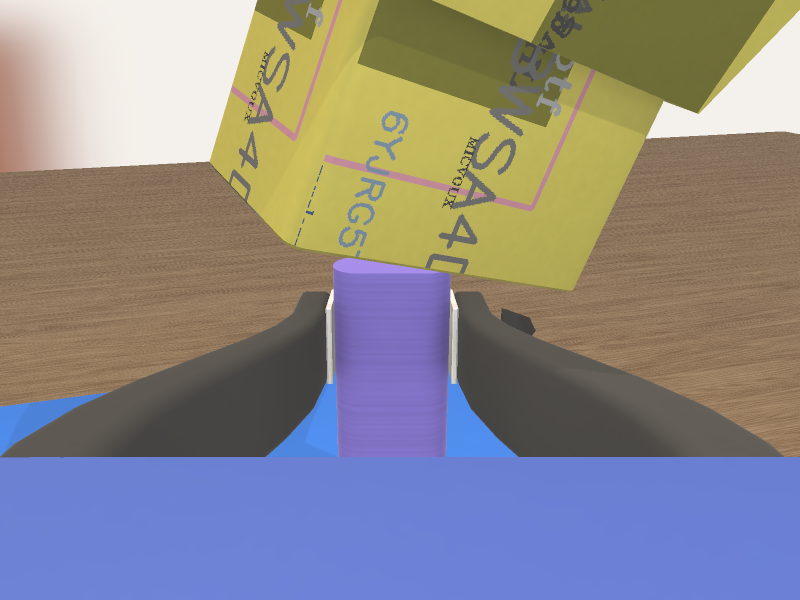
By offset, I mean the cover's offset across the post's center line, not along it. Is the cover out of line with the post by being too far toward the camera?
Yes
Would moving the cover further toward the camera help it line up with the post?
No
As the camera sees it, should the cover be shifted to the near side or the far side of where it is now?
the far side
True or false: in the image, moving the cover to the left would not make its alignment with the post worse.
True
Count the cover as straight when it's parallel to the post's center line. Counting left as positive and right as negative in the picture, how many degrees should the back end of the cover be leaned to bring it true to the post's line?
21°
